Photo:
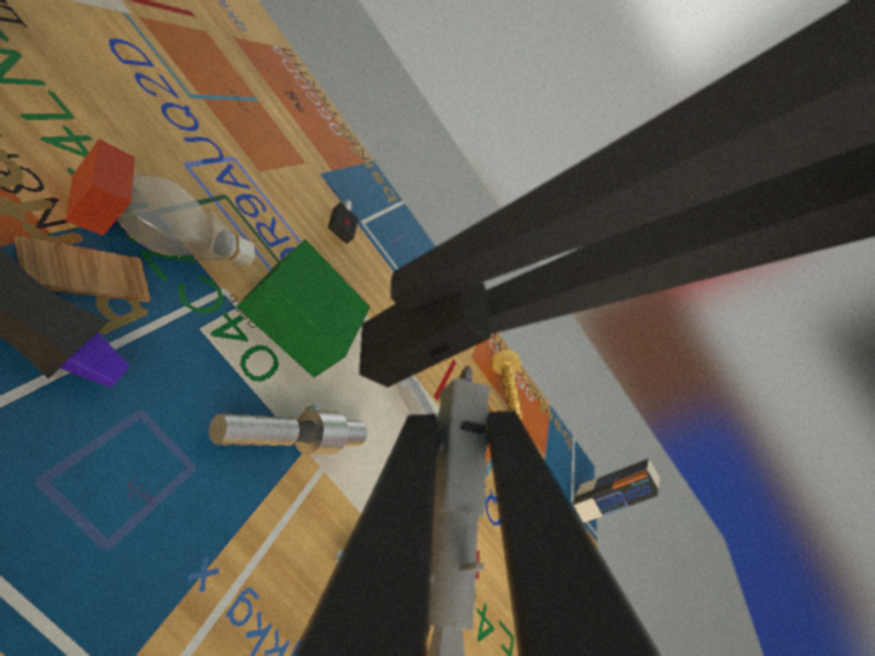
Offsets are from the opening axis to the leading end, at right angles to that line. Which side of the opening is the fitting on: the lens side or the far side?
the far side
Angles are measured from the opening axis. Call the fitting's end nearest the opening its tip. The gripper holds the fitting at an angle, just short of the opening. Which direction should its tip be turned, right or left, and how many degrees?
Left, 7 degrees
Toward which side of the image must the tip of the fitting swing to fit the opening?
Left
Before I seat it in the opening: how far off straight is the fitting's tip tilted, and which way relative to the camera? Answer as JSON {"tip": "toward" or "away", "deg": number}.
{"tip": "toward", "deg": 2}
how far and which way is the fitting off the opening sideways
6 mm right
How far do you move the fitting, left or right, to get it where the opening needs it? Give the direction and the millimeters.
6 mm left
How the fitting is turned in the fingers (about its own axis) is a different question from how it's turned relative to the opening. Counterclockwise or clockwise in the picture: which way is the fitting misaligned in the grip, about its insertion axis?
clockwise
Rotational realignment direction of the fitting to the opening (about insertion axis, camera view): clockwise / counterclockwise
clockwise
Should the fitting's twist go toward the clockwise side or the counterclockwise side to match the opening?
clockwise
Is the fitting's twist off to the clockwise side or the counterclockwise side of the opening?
counterclockwise
